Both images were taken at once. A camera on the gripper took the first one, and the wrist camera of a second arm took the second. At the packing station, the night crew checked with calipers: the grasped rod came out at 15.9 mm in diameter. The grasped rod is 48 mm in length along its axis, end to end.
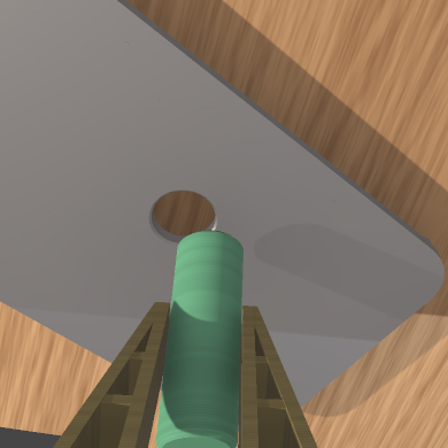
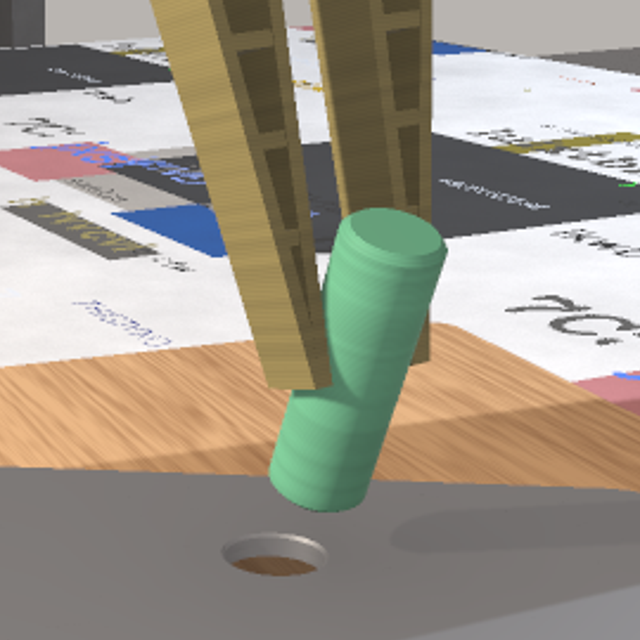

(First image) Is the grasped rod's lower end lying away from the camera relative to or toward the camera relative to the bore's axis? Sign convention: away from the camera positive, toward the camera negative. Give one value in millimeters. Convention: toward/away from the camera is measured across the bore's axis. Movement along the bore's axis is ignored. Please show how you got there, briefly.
The first image: tip at (210, 246), bore at (183, 219)
The second image: tip at (315, 486), bore at (274, 553)
Let g be the gap along the axis, d the offset away from the first image's camera, and s the offset to the right in the first image
s ≈ 7.3 mm
In the first image it looks 5.9 mm out along the axis: 0.56 g + 0.83 d - 0.03 s = 5.9
In the second image it looks 11.2 mm out along the axis: 0.92 g - 0.32 d + 0.24 s = 11.2
Solving: g = 10.4 mm, d = 0.4 mm
So: +0.4
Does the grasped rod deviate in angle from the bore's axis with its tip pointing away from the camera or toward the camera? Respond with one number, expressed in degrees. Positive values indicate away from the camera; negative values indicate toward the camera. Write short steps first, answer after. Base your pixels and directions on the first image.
If it were straight, the grasped rod would be seen about 36° from end-on
It's seen about 55° from end-on
Its tail end leans 55 - 36 = 19° away from the camera, so its tip points toward the camera
So: -19
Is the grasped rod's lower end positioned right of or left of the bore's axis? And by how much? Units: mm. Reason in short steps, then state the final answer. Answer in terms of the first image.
Tip at (210, 246), bore at (183, 219)
Gap along the axis ≈ 10.5 mm
Pushed straight in, it lands at (212, 221)
Its miss has a component of 28.7 px right
Scale that way ≈ 3.96 px/mm
Offset = 28.7 / 3.96 = 7.2 mm
So: Right, 7.2 mm
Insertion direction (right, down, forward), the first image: [-0.08, -0.46, 0.88]
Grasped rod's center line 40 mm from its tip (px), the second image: (381, 277)
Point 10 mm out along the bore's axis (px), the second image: (277, 496)
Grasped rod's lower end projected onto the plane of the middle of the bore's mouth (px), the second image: (312, 545)
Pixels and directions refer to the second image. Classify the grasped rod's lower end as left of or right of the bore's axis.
Right
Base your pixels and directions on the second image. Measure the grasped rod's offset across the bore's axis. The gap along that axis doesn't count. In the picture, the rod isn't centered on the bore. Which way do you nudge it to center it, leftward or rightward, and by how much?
Leftward, 6.0 mm
